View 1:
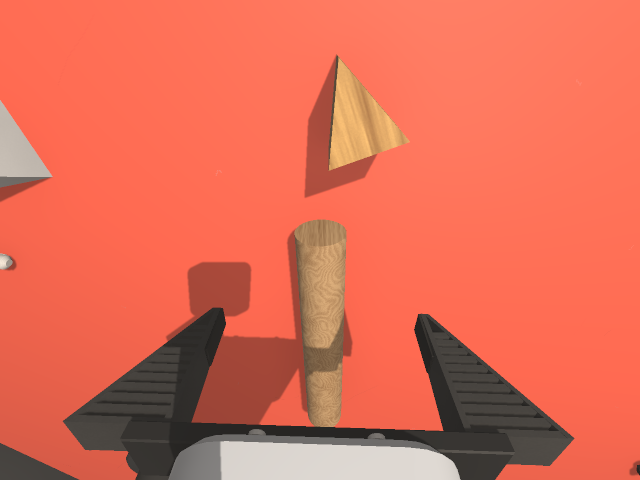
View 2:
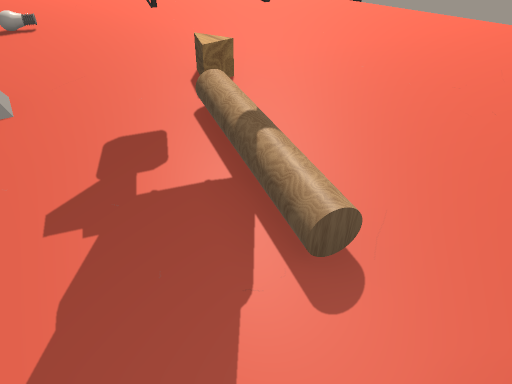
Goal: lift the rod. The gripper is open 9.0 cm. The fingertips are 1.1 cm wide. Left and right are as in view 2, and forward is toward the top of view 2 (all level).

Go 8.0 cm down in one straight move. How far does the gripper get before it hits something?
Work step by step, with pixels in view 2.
Path of the gripper's tip: (211, 3) to (215, 95)
Height above the table: 9.0 cm to 0.9 cm
Nothing is in the way.
Answer: All the way
